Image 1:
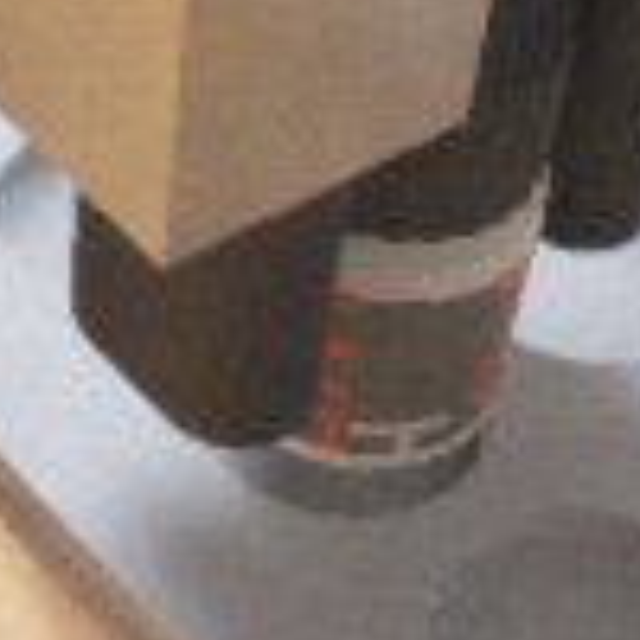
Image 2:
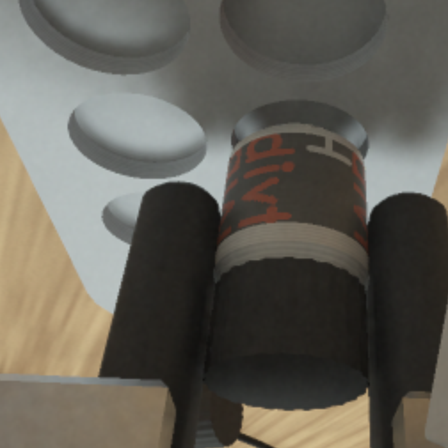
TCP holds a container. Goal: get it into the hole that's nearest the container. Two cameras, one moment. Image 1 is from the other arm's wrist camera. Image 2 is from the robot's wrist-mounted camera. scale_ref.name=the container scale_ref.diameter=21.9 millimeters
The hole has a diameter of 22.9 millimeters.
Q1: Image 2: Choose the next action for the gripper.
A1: It's lined up and straight, so slide it straight in.
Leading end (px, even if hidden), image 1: (351, 375)
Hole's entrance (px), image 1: (341, 400)
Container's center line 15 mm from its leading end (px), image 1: (378, 229)
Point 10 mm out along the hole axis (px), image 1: (358, 307)
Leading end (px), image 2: (297, 158)
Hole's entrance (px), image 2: (299, 145)
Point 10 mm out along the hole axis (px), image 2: (297, 196)
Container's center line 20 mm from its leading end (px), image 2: (291, 271)
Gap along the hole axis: 2.8 mm
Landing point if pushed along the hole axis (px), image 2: (298, 144)
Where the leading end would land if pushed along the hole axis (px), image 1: (346, 401)
